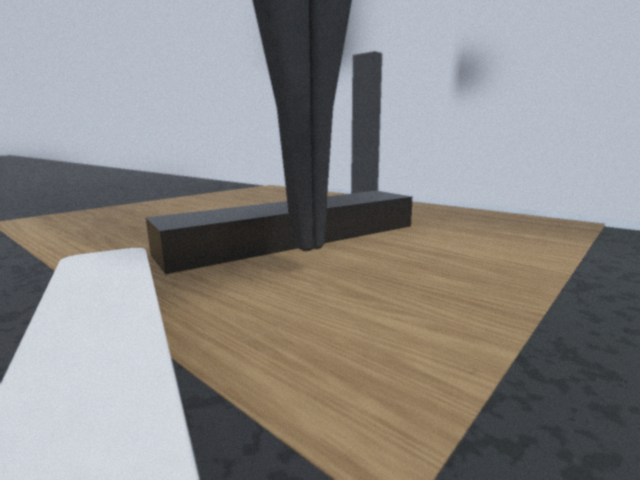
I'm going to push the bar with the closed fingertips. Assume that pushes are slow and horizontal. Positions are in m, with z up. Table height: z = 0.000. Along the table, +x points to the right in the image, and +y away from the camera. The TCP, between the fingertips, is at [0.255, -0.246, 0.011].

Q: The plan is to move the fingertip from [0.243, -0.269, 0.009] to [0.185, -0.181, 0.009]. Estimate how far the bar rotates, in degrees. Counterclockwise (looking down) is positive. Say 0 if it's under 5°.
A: -40
